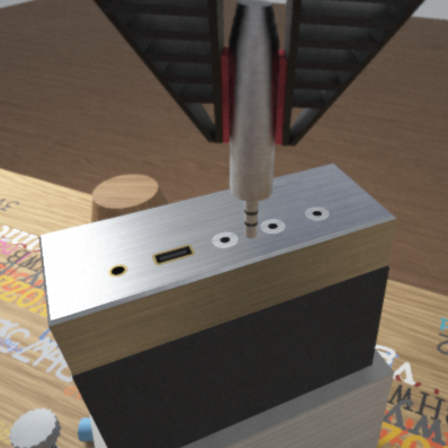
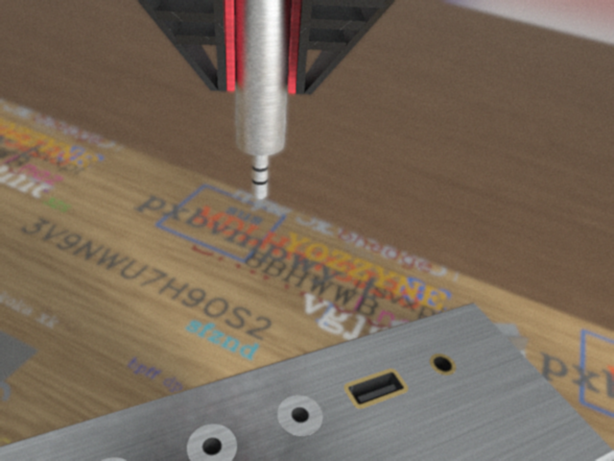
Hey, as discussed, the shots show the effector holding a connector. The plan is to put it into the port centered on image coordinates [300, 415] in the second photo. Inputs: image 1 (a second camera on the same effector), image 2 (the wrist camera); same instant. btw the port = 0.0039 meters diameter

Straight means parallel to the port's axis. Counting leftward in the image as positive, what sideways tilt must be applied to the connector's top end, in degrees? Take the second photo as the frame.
-4°
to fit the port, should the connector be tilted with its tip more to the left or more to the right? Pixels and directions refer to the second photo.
left
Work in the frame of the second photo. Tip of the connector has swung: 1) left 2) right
2
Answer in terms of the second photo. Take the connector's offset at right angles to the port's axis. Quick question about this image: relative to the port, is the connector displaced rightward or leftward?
It's displaced leftward.
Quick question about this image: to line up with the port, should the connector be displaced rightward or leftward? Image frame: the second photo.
It should be displaced rightward.
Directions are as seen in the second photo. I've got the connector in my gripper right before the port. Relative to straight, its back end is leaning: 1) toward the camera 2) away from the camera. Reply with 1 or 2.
1
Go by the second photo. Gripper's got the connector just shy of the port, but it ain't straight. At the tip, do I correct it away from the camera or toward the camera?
Toward
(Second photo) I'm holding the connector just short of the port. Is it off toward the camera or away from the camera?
It's off away from the camera.
